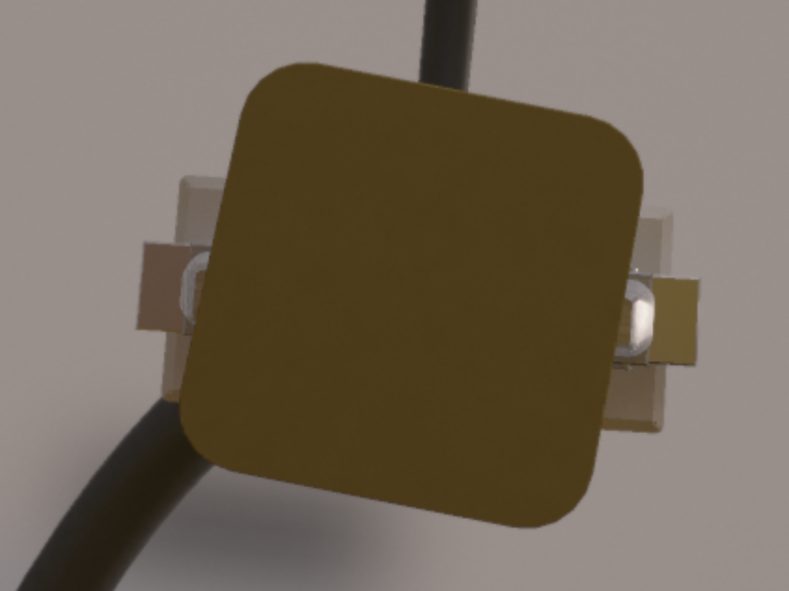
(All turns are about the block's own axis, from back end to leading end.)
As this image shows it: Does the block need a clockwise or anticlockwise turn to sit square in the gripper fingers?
Anticlockwise
